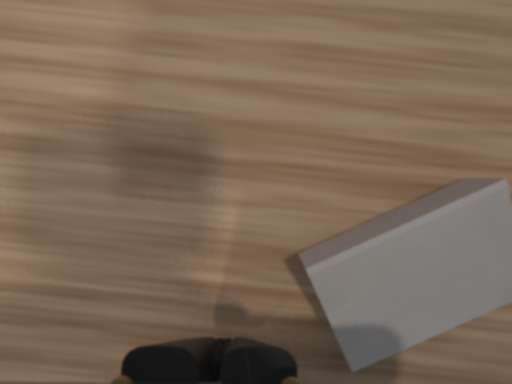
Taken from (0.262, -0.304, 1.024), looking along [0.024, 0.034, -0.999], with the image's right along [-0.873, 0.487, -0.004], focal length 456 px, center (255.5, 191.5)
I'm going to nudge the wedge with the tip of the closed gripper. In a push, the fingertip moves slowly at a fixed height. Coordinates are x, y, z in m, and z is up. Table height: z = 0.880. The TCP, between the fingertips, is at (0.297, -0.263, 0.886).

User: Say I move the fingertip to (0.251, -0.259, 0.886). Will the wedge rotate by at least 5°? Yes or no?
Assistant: No

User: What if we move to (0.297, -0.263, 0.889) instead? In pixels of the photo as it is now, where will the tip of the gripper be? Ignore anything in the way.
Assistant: (223, 349)

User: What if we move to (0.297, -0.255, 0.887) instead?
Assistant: (236, 370)
